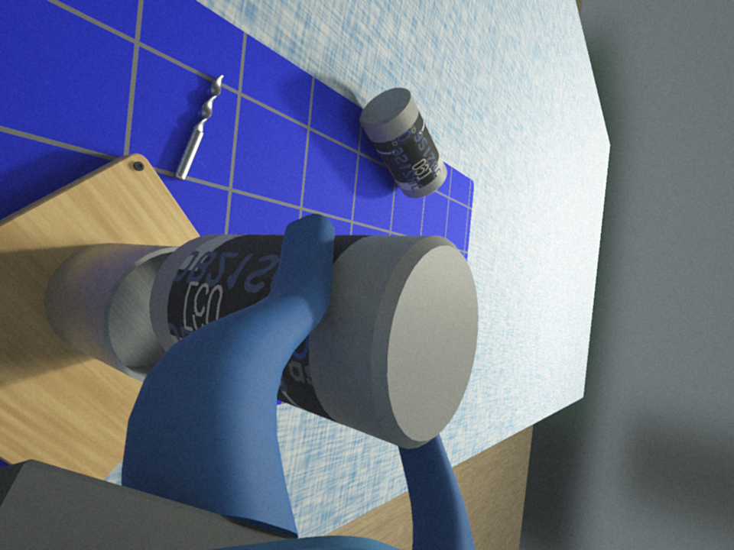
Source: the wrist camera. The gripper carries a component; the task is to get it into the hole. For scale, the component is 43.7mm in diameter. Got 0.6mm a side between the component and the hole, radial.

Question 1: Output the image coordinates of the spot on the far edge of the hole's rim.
[234, 326]

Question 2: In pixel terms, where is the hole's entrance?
[181, 316]

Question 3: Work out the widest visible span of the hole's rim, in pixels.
137 px

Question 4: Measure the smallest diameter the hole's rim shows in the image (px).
121 px

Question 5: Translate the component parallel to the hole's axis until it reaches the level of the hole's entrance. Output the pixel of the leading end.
[192, 295]

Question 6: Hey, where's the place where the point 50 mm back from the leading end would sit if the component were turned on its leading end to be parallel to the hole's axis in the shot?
[325, 321]

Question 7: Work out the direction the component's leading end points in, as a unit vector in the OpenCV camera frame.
[-0.80, -0.07, 0.60]

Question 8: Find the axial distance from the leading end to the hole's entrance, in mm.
14 mm

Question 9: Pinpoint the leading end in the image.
[214, 300]

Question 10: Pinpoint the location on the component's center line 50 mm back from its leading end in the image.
[325, 320]

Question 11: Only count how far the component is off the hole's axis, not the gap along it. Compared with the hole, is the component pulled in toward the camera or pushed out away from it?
Pushed out

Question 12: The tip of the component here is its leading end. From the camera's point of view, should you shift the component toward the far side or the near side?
The near side

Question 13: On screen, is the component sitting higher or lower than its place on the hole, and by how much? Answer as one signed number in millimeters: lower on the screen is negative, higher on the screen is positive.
+8 mm

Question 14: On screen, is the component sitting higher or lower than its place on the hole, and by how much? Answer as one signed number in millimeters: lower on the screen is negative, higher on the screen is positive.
+8 mm

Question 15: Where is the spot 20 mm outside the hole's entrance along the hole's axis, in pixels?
[213, 324]
